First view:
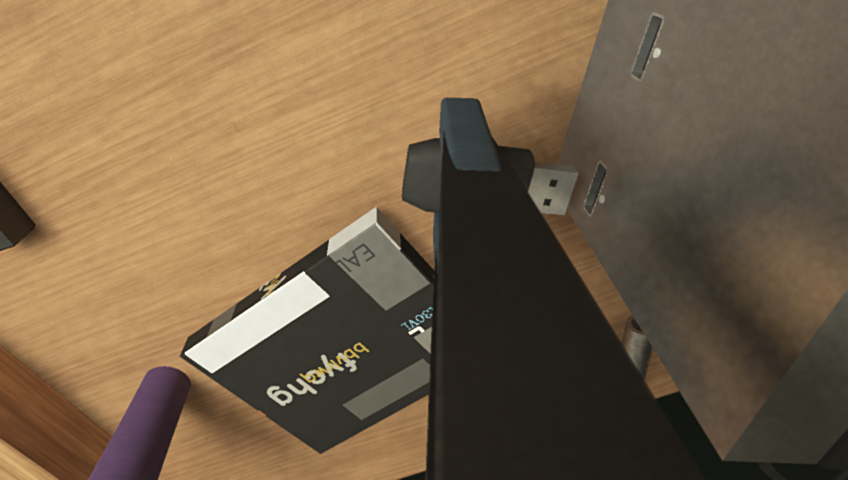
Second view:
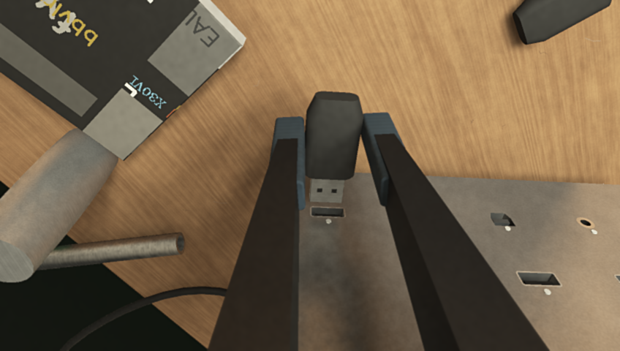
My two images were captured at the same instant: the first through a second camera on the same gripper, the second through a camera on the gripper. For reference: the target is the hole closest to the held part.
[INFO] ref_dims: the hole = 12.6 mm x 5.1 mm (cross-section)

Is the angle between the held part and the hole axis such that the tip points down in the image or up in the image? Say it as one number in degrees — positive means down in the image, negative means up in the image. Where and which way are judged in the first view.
0.0
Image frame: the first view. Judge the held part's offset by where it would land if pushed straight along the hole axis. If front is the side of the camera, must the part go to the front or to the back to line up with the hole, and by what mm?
To the front, 0.9 mm.
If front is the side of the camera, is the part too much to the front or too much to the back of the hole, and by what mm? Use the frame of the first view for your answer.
Too much to the back, 0.9 mm.
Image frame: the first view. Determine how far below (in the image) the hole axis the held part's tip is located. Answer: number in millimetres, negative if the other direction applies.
+1.2
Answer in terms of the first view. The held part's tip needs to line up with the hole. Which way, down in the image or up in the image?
up
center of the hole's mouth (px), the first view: (595, 189)
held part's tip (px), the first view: (569, 191)
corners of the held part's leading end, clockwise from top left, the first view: (573, 165), (579, 173), (565, 216), (559, 207)
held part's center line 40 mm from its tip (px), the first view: (411, 173)
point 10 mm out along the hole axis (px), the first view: (557, 184)
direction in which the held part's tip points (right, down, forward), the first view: [0.99, 0.09, 0.14]
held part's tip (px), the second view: (325, 198)
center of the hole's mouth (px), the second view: (327, 212)
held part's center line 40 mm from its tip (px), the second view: (336, 100)
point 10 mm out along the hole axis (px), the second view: (330, 191)
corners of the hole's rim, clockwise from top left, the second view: (311, 207), (343, 208), (344, 217), (311, 215)
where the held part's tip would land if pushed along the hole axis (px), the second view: (323, 211)
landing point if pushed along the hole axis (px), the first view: (592, 193)
